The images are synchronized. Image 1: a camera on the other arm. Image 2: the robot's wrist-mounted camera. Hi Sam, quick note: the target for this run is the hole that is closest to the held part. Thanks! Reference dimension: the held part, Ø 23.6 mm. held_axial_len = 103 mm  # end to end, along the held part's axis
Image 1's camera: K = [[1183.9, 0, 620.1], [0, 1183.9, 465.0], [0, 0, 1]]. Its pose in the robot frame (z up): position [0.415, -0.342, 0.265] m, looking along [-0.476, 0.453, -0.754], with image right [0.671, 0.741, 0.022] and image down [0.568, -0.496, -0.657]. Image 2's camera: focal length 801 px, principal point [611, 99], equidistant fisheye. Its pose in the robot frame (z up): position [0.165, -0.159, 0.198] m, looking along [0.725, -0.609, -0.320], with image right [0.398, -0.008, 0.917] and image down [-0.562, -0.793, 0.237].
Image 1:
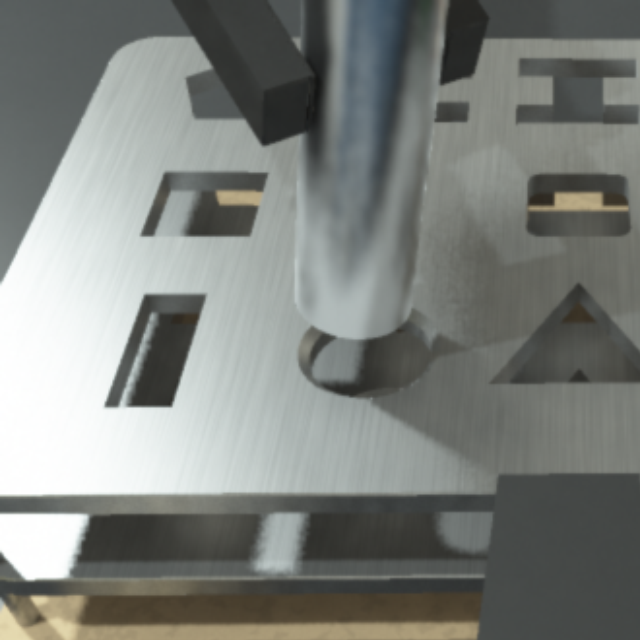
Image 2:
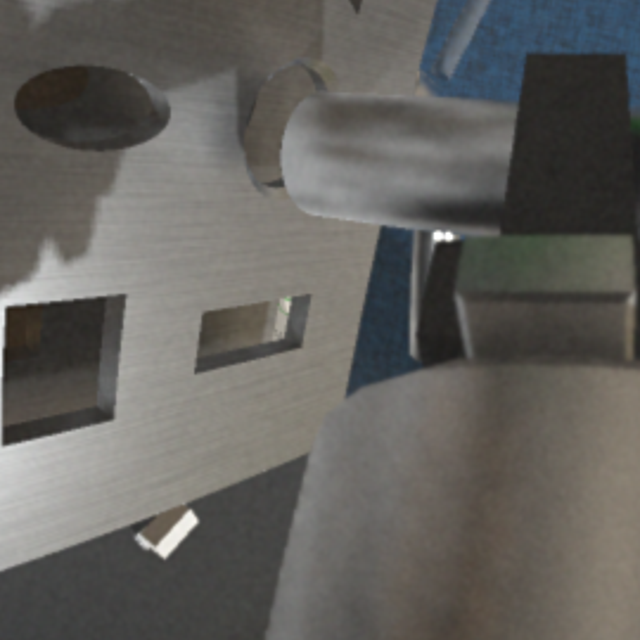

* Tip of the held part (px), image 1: [353, 306]
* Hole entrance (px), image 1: [369, 347]
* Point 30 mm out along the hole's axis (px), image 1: [347, 232]
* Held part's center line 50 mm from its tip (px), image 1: [368, 94]
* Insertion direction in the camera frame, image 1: [-0.02, 0.66, 0.75]
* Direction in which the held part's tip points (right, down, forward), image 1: [-0.22, 0.65, 0.73]
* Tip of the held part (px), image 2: [313, 152]
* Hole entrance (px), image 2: [296, 129]
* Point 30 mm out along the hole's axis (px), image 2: [415, 171]
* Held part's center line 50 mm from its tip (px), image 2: [552, 173]
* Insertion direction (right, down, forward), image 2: [-0.92, -0.24, 0.32]
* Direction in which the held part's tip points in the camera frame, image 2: [-0.95, -0.04, 0.31]
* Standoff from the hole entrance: 8 mm
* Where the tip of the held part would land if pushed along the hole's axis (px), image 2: [282, 141]
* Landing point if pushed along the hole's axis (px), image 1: [359, 336]

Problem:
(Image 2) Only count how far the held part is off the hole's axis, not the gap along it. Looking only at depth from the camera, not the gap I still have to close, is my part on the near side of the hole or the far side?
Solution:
It's on the near side.

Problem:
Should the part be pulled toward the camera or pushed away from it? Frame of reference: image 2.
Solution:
pushed

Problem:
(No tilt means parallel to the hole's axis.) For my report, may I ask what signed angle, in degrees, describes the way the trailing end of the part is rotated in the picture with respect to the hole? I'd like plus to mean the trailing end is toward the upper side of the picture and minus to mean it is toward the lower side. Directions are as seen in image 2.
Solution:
+11°

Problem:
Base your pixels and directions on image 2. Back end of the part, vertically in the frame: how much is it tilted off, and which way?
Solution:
11°, up

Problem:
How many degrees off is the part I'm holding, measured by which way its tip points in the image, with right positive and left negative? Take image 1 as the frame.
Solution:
-11°
